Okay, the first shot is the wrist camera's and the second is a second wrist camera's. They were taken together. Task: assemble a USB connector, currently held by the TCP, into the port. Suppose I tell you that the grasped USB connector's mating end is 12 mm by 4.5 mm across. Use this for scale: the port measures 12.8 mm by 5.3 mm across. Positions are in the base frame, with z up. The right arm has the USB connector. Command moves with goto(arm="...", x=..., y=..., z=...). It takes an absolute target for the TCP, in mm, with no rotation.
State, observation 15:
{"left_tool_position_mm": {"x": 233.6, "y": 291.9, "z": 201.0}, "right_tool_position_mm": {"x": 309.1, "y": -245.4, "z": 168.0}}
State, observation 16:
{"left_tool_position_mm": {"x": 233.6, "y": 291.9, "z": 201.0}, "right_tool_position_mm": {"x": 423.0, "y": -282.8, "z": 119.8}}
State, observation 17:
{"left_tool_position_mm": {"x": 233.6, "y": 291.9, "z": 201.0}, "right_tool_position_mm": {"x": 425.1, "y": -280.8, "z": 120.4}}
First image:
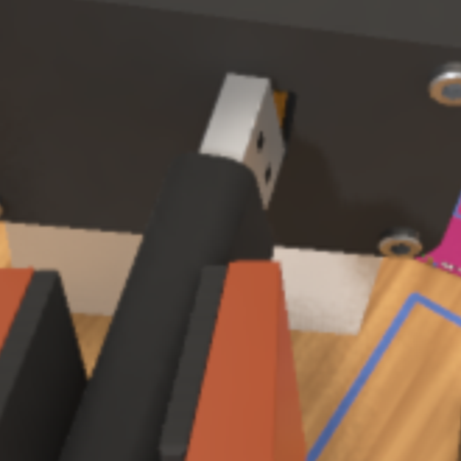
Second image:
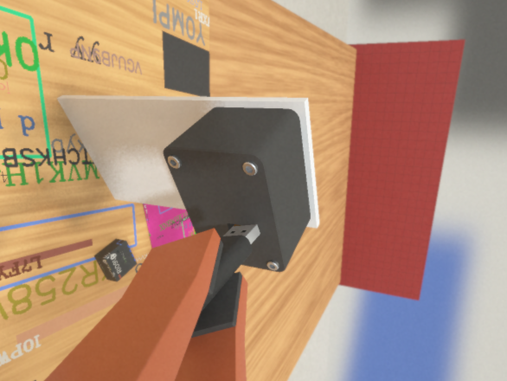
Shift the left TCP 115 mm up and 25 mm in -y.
goto(arm="left", x=233.6, y=266.9, z=316.0)
